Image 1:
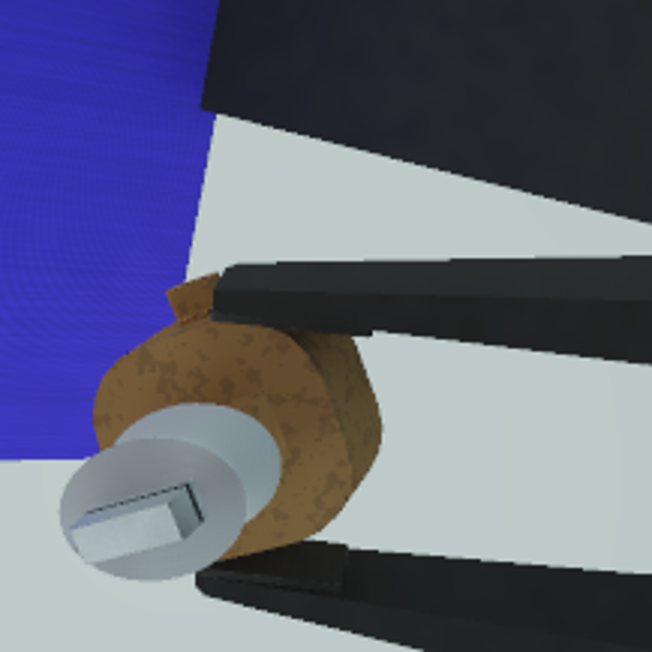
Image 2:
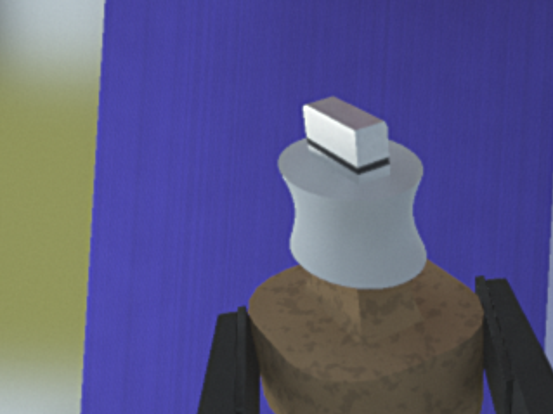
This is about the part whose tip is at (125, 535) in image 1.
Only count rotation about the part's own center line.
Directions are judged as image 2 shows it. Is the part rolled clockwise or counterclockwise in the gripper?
counterclockwise
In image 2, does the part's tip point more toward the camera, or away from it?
toward
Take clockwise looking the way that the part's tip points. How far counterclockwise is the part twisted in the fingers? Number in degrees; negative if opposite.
-27
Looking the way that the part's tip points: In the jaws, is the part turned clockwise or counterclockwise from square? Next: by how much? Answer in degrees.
27° clockwise
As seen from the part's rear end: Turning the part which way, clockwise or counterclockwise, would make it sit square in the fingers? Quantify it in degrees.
27° counterclockwise
